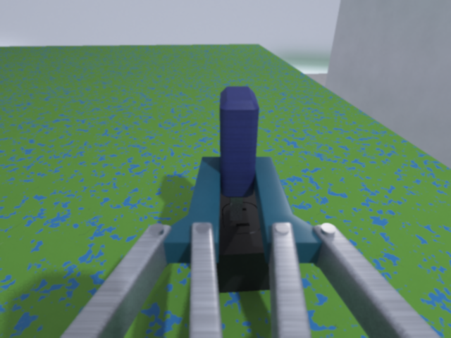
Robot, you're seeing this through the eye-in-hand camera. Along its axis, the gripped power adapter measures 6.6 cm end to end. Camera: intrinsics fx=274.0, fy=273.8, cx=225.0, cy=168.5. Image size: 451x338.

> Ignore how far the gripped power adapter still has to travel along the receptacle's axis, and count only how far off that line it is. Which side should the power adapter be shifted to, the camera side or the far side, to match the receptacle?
The camera side, 2 mm.

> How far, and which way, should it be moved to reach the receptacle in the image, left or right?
3 mm right

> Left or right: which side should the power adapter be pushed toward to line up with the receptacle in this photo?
right

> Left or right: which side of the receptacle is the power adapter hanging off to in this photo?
left
